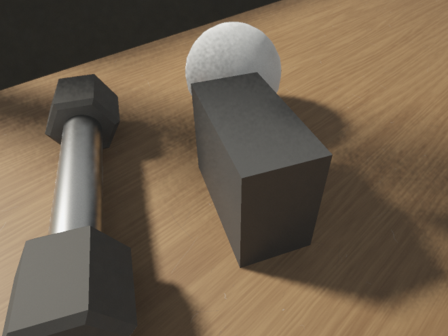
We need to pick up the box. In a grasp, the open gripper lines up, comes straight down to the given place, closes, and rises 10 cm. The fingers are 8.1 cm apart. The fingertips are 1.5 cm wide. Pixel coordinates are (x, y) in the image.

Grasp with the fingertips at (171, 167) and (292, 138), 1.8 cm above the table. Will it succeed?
Yes.
